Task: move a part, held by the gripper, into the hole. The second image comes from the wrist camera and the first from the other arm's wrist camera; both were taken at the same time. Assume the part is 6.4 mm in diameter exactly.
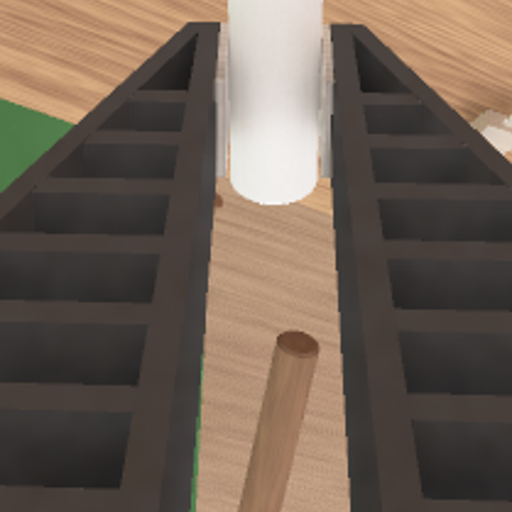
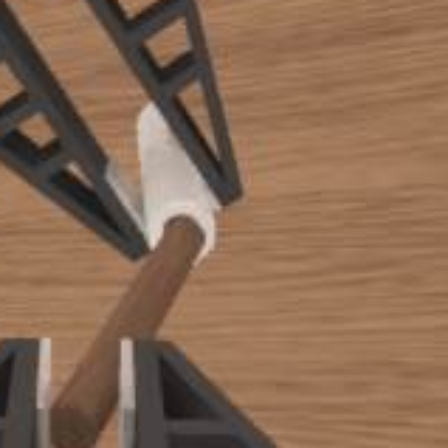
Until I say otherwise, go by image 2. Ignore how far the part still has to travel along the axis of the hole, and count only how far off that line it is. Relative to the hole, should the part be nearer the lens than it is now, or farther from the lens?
Farther
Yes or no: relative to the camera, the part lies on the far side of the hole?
No
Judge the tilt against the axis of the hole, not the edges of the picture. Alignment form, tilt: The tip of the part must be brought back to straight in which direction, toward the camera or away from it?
The tip must be brought back 5° toward the camera.
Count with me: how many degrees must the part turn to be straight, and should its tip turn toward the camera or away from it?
5 degrees, toward the camera.
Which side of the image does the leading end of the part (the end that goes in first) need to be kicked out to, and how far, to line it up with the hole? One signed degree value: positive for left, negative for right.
13°
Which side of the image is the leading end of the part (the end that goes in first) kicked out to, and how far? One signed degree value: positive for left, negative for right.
-13°
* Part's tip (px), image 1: (298,341)
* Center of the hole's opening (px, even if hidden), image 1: (273,179)
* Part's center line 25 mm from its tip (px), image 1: (267,477)
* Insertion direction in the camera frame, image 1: [-0.02, -0.86, -0.51]
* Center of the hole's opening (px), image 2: (182,234)
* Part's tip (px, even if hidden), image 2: (185,237)
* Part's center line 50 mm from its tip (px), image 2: (111,360)
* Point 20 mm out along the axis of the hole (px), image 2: (189,279)
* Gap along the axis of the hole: 23 mm
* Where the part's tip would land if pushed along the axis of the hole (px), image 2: (177,188)
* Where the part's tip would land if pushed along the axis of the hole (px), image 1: (302,214)
